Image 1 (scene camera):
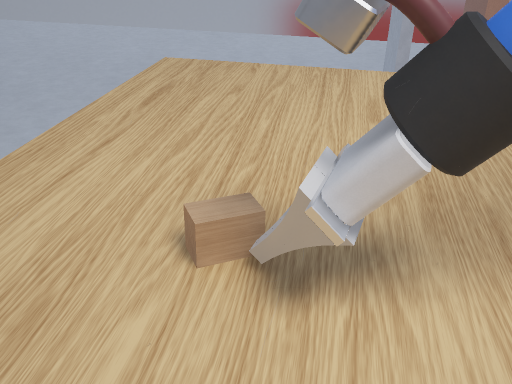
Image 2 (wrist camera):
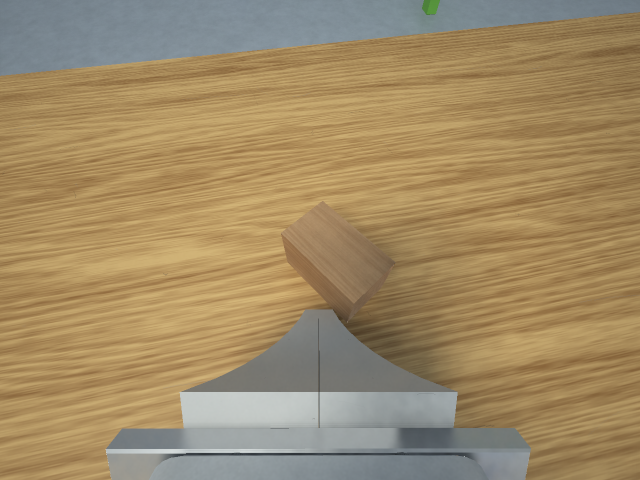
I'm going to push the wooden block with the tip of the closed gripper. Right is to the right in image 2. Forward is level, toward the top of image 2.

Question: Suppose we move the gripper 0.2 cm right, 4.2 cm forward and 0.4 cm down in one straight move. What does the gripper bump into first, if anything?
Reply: The wooden block

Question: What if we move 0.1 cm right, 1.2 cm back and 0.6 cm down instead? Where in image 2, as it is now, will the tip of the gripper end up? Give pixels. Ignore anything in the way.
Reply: (320, 348)
